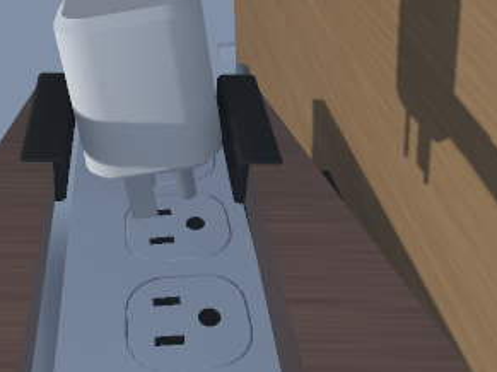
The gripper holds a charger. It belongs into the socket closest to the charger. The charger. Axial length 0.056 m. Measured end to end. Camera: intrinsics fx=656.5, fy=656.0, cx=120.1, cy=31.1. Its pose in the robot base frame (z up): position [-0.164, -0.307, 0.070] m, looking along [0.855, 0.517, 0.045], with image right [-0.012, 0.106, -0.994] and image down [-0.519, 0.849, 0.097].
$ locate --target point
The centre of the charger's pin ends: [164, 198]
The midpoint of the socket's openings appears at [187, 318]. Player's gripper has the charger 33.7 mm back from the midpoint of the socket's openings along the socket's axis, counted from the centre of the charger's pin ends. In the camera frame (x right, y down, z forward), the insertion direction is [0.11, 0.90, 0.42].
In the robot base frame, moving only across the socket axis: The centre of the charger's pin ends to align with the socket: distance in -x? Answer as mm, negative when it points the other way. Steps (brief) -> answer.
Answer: Move right ≈ 2.9 mm, along [-0.01, 0.00, -1.00]
Move away from the camera ≈ -8.1 mm, along [0.99, 0.11, -0.01]
x: 2.9 × -0.01 + -8.1 × 0.99 = -8.0 mm
Final answer: 8.0
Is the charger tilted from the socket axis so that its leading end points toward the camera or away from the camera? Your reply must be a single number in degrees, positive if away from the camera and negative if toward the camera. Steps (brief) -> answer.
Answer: If it were straight, the charger would be seen about 51° from end-on
It's seen about 54° from end-on
Its tail end leans 54 - 51 = 3° away from the camera, so its leading end points toward the camera
Final answer: -3
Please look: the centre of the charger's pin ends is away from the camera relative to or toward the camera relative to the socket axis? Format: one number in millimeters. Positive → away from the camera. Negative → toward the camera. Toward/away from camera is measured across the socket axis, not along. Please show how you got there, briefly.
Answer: Leading end at [164, 198], socket at [187, 318]
Gap along the axis ≈ 33.7 mm
Pushed straight in, it lands at [174, 295]
Its miss has a component of 24.1 px away from the camera
Scale that way ≈ 2.97 px/mm
Offset = 24.1 / 2.97 = 8.1 mm
Final answer: 8.1
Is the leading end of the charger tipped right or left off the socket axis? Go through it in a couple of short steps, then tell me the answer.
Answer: Leading end at [164, 198]
50 mm back along its center line: [129, 17]
If it were straight, that would be at [147, 20]
The difference has a component of 17.7 px left
At about 4.43 px/mm, that's 17.7 / 4.43 = 4.0 mm
Its tail end leans asin(4.0 / 50) = 5° that way, so its leading end points right
Final answer: Right
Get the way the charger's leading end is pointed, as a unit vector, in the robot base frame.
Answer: [-0.17, 0.98, -0.08]
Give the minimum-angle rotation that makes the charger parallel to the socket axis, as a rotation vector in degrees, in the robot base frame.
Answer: [5, 1, -3]
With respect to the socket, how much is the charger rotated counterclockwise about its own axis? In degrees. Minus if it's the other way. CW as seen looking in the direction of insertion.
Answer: -1
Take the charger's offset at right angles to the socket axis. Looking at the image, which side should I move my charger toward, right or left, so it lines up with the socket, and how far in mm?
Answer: Right, 2.9 mm
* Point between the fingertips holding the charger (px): [146, 91]
